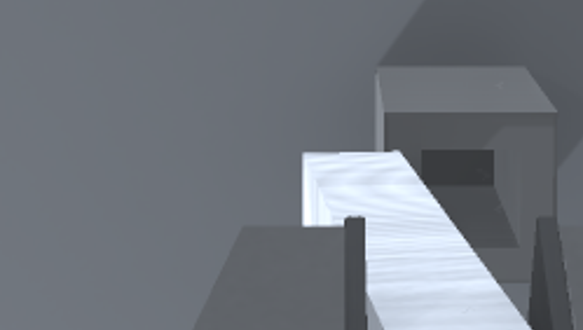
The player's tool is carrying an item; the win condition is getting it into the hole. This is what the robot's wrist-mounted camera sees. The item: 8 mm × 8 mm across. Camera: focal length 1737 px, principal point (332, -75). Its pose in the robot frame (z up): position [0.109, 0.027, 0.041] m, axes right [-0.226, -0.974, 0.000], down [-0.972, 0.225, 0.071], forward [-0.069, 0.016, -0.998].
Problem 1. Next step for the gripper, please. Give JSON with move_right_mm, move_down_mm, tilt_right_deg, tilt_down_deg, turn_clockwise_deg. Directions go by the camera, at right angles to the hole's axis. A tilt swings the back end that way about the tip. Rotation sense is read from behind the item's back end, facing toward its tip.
{"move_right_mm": 10.0, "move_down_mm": 0.4, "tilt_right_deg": -6, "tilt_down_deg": 0, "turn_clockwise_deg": 0}
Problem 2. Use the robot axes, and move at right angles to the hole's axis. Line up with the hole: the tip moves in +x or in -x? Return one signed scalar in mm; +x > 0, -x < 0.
-3
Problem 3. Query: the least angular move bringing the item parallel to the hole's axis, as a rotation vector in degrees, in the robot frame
[-6, 1, 0]
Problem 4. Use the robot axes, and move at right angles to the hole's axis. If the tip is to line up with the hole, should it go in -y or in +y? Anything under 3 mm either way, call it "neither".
-y
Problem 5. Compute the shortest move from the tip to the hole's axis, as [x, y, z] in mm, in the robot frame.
[-2.7, -9.7, 0.0]
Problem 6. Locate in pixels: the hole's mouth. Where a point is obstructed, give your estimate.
(470, 198)
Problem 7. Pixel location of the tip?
(351, 200)
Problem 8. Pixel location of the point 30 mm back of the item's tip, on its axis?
(406, 304)
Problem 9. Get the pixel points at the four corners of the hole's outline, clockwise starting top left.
(421, 149), (520, 149), (520, 247), (421, 247)
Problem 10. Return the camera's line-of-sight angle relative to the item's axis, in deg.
15°
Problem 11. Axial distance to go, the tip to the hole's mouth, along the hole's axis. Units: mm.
Can't tell exactly from nearly end-on: probably 0 to 16 mm. A side view would settle it.
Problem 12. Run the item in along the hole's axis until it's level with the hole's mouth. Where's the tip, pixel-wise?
(351, 194)
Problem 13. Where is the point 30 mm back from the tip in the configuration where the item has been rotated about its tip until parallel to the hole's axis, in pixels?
(356, 305)
